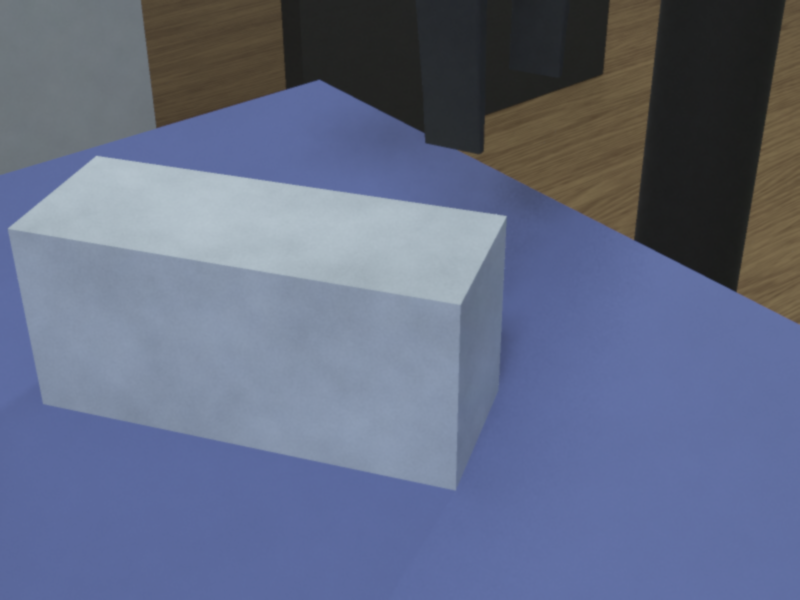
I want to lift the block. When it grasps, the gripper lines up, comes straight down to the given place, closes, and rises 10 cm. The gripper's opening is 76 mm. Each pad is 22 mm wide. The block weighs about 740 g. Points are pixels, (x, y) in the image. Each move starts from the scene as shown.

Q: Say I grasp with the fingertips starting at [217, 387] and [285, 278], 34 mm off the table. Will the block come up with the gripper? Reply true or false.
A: true

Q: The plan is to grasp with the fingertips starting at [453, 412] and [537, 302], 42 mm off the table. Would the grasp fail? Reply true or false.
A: true

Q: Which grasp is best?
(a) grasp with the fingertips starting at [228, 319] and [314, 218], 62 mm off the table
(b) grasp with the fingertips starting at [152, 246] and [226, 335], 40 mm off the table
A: (a)

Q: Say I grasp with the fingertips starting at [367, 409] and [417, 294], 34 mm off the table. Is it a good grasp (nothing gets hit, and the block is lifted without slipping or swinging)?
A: No

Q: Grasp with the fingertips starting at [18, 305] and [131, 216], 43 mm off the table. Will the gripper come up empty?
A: Yes.

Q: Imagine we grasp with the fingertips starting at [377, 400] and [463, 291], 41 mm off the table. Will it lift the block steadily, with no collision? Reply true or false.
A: false

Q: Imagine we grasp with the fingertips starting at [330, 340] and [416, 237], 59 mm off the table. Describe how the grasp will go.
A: It swings in the fingers, since they grip too far from its center of mass.
